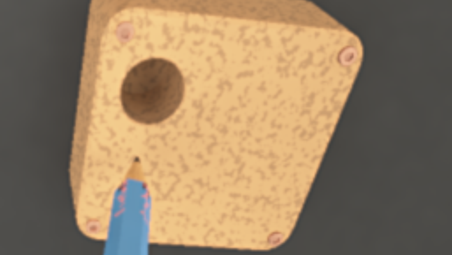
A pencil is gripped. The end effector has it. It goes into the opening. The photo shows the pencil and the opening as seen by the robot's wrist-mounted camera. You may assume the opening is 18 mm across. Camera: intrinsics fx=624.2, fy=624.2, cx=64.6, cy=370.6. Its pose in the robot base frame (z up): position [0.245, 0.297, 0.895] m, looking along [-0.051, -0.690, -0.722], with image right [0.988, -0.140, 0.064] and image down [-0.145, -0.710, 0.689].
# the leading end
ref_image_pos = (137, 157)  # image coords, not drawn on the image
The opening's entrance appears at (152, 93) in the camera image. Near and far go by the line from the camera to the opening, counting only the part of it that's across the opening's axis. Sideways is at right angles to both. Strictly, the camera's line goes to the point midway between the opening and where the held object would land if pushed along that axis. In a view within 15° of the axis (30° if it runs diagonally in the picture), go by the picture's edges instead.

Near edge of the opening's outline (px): (141, 62)
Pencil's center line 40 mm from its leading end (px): (128, 233)
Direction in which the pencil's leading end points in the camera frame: [0.14, -0.70, 0.70]
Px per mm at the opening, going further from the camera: 3.5
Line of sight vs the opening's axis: 22°
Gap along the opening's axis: 4.0 mm
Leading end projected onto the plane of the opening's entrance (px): (135, 151)
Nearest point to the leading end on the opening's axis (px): (155, 98)
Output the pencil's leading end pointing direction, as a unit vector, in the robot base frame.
[0.20, -0.01, -0.98]
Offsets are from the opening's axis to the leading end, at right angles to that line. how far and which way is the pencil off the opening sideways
10.3 mm left
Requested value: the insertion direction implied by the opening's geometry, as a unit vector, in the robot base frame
[0.00, 0.00, -1.00]
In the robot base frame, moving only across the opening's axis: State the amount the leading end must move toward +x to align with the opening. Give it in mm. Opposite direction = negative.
+5.8
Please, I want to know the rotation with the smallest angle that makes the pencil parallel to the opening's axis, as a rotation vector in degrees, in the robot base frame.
[0, 11, 0]
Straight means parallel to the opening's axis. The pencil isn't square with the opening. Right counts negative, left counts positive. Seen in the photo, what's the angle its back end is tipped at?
11°
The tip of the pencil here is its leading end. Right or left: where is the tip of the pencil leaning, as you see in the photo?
right
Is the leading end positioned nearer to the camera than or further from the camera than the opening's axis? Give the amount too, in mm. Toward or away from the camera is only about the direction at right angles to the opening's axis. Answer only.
Further, 13.6 mm
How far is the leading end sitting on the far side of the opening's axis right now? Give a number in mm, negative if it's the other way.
+13.6
